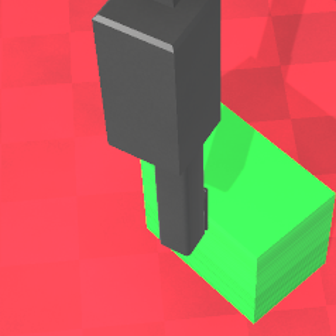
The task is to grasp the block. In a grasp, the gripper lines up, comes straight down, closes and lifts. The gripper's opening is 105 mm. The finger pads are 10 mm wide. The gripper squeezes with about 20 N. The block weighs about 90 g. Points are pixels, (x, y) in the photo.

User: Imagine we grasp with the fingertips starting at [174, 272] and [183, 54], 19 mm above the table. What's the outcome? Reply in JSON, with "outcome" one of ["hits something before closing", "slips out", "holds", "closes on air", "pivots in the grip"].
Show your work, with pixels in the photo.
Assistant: Way in: clear.
The fingers overlap it by 25 mm from their tips.
They meet a corner or a slope.
That's too steep for friction to hold.
Answer: {"outcome": "slips out"}
